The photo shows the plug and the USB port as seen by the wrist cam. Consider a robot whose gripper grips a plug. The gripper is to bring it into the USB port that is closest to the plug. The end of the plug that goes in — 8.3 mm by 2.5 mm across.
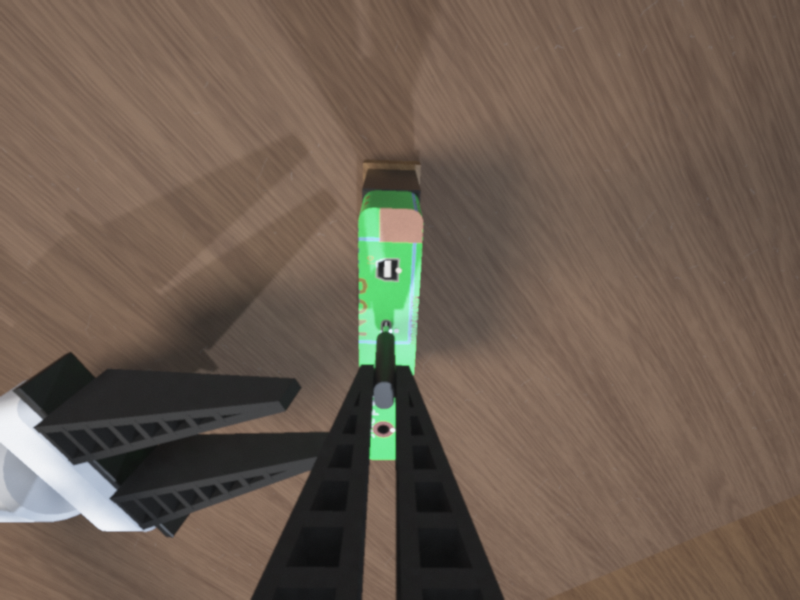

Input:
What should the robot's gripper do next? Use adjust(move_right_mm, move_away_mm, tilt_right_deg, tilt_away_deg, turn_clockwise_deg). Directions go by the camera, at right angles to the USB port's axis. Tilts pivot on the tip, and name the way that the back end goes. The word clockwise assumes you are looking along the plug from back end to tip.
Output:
adjust(0.0, -0.1, 0, 0, 0)
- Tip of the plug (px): (385,334)
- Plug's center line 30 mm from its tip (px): (384,381)
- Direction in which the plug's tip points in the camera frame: [-0.02, -0.45, 0.89]
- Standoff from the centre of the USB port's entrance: 3.4 mm
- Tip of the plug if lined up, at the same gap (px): (385,334)
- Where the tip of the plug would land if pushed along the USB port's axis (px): (386,330)
